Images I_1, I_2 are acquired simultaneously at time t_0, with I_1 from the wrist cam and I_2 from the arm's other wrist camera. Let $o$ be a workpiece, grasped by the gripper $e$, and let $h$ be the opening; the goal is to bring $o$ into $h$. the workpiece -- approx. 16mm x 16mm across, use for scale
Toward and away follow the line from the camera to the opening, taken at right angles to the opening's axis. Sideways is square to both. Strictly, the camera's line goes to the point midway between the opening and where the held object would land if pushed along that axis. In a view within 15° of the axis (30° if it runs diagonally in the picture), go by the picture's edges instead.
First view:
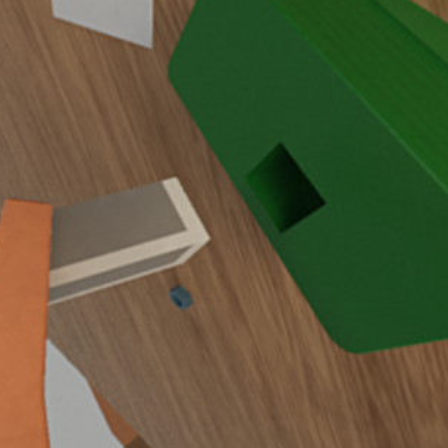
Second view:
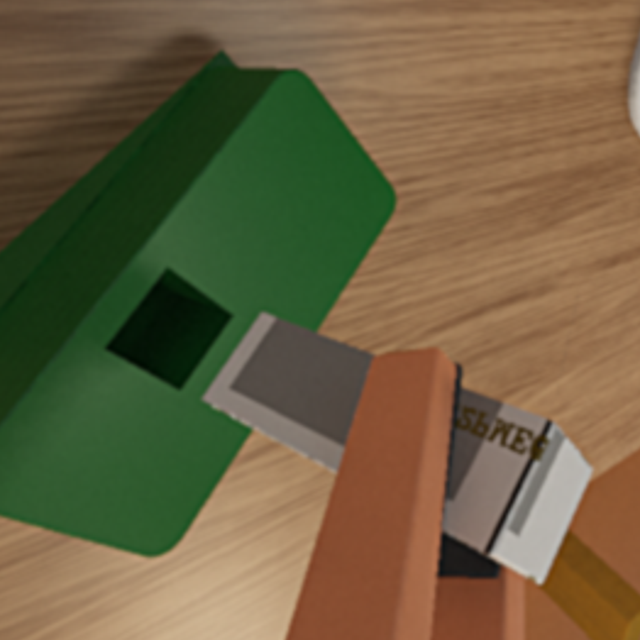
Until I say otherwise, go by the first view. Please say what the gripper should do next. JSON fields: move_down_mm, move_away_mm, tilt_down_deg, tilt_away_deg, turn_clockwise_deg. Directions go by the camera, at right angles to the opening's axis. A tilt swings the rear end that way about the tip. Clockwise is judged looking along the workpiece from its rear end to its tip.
{"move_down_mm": -0.9, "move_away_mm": -0.4, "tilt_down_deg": 0, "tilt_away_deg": 0, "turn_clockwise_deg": 0}
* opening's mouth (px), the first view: [280, 189]
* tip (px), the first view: [180, 221]
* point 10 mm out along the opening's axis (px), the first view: [248, 198]
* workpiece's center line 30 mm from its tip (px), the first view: [65, 254]
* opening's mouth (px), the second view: [174, 330]
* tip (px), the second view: [264, 376]
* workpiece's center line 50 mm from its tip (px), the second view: [507, 488]
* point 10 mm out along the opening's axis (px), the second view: [203, 343]
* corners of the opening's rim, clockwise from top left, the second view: [167, 266], [234, 315], [180, 391], [103, 348]
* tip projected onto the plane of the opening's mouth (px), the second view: [169, 332]
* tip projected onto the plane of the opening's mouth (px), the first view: [281, 192]
